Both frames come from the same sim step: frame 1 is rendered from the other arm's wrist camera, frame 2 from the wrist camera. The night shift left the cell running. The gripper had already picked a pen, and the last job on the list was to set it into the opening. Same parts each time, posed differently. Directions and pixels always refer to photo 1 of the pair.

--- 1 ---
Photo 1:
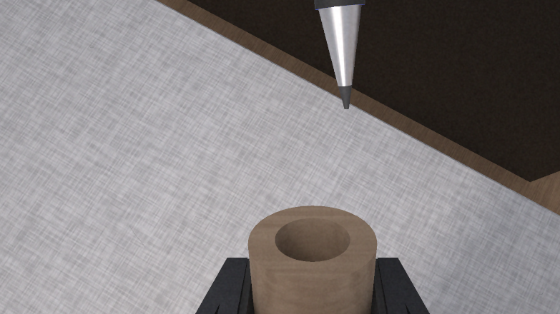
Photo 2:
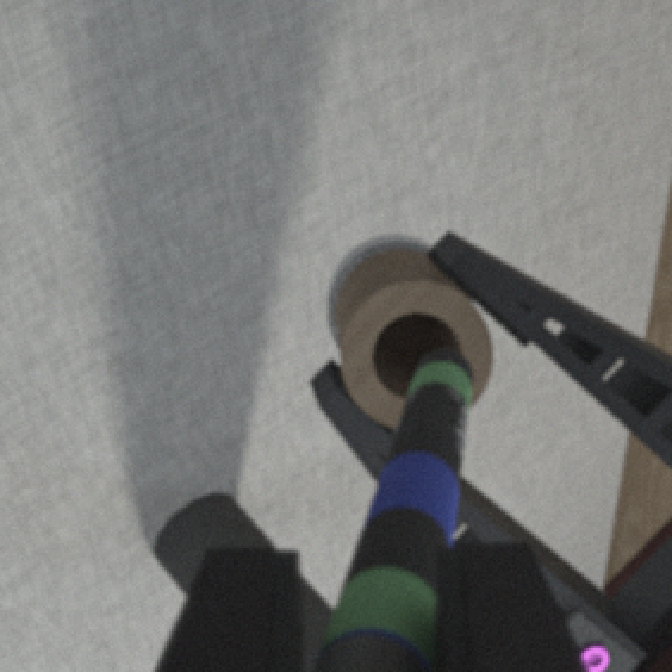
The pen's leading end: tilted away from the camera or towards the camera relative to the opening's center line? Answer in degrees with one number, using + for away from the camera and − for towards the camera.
-6
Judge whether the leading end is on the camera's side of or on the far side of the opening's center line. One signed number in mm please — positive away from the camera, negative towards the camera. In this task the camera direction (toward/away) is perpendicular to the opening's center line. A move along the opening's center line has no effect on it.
1.8

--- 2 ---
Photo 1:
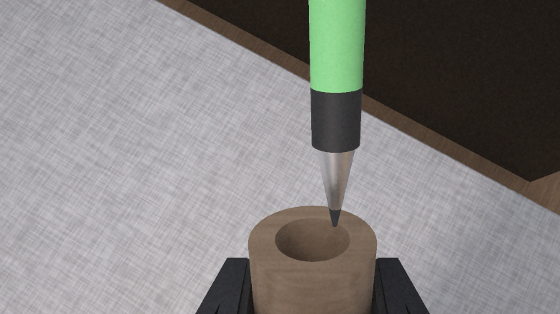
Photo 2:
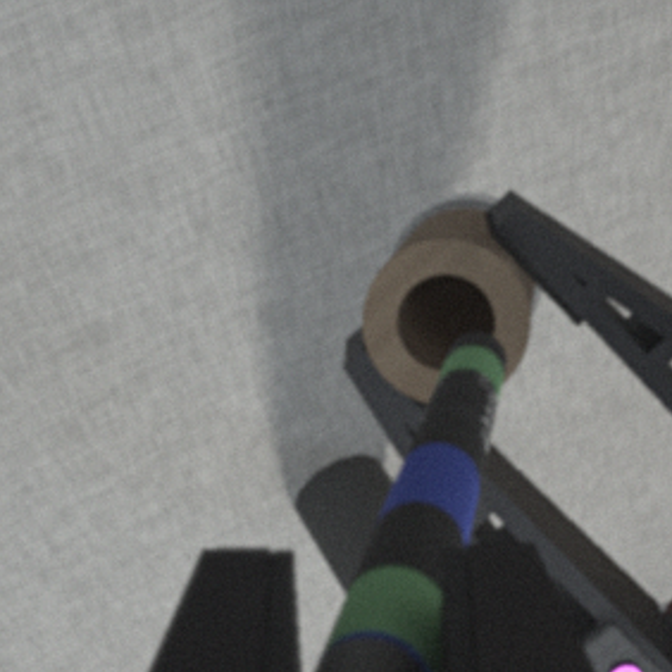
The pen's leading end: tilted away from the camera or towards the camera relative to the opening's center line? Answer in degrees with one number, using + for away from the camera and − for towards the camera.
0
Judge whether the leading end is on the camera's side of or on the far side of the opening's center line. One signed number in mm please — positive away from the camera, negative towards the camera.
-4.5

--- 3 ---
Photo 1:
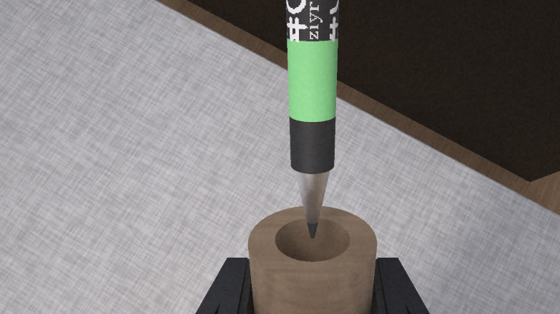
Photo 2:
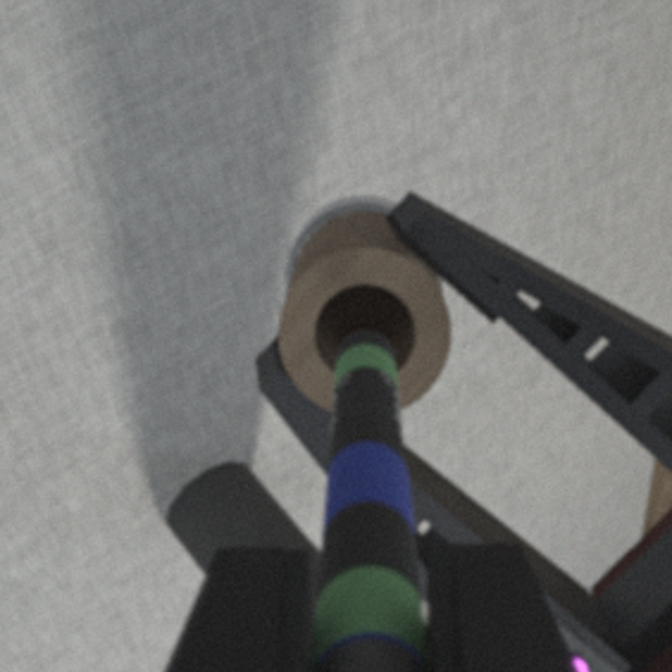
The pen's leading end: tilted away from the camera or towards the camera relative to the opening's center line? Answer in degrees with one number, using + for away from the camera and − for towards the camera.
0
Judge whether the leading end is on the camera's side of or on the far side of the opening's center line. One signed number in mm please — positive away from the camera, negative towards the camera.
0.0

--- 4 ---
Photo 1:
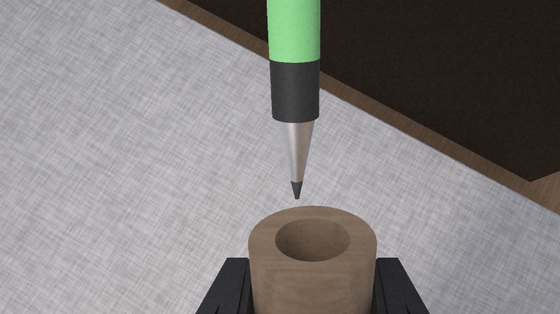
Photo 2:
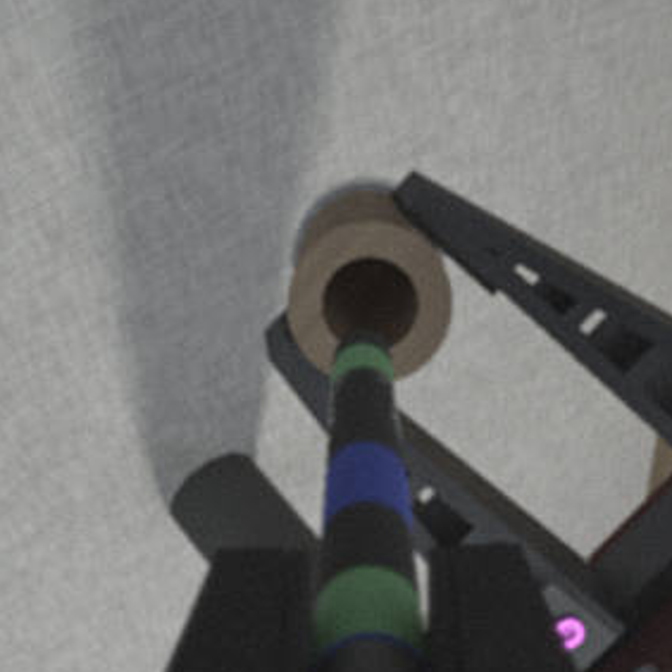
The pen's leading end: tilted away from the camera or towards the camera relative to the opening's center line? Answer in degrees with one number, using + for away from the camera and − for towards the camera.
0
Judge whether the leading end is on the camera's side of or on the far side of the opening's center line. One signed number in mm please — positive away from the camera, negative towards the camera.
-0.7

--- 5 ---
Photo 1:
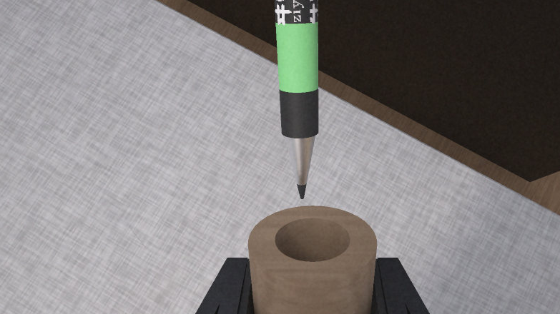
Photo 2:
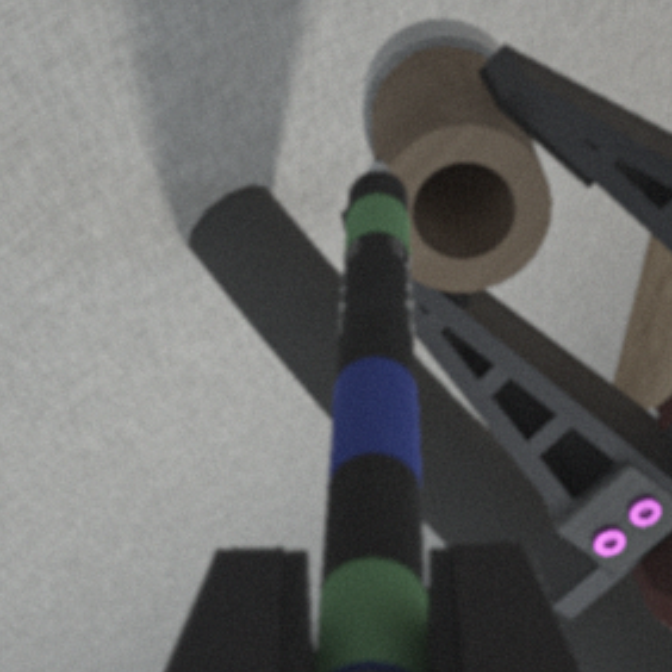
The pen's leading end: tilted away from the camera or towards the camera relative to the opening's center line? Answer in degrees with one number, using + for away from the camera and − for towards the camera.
-1
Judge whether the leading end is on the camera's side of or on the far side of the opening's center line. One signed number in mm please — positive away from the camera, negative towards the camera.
14.0
